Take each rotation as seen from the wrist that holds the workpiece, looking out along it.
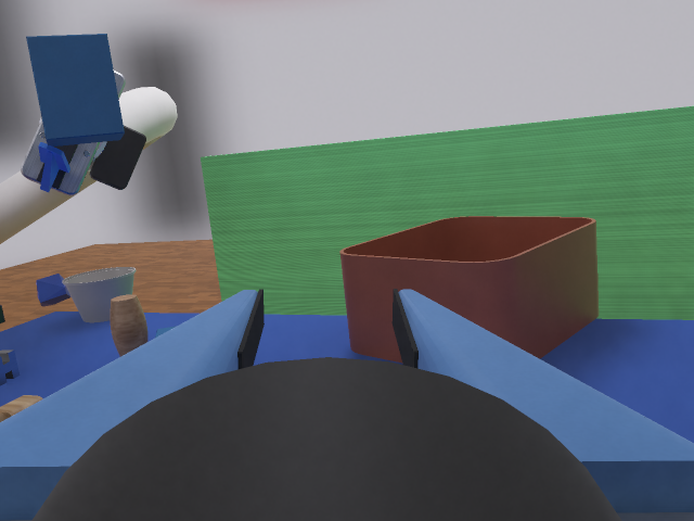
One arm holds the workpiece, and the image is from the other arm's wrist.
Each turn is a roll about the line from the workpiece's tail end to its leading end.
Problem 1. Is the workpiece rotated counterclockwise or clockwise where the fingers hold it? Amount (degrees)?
32 degrees clockwise
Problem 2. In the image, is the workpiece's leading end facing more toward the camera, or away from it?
Toward
